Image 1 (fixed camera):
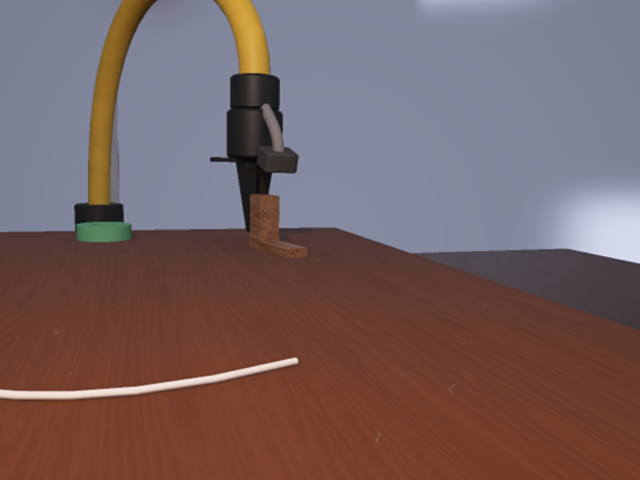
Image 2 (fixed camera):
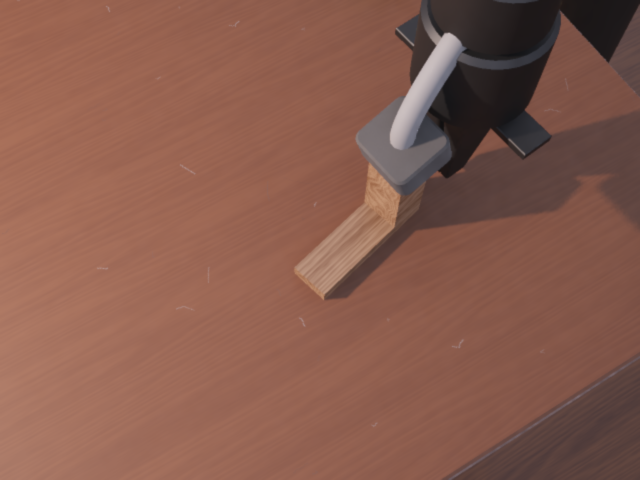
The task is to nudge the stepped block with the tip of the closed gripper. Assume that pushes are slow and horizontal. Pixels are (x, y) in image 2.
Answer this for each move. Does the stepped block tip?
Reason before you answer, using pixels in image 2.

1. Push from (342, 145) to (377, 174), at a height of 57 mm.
Center of mass: (381, 204)
The push is 57 mm up, and the edge of the base is 14 mm past the center of mass.
Tipping takes table friction over about 0.2, and most tables have more.
Answer: Yes
